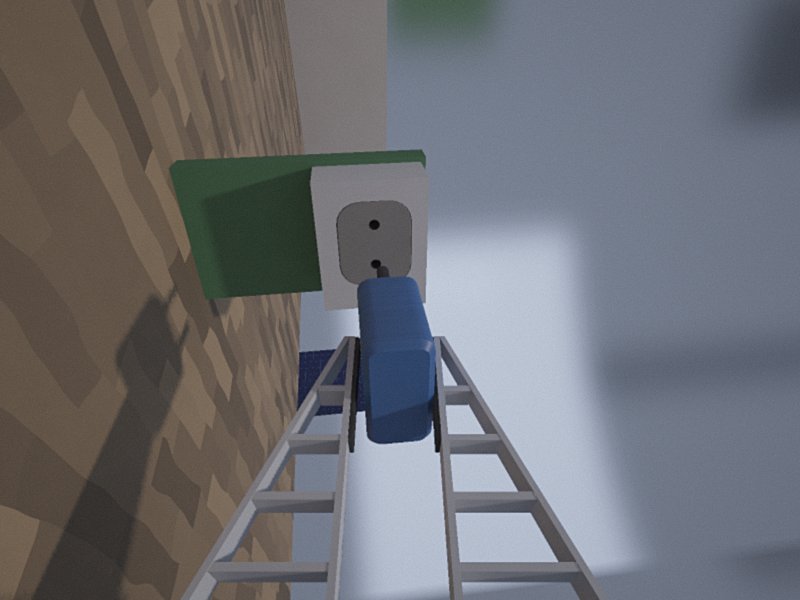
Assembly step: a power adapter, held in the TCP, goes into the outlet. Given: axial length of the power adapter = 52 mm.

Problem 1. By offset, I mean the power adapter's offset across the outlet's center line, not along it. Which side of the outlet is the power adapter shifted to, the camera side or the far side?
The camera side, 1.3 mm.
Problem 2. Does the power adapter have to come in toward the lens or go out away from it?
out
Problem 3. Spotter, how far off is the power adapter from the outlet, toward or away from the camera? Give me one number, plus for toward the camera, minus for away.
+1.3 mm
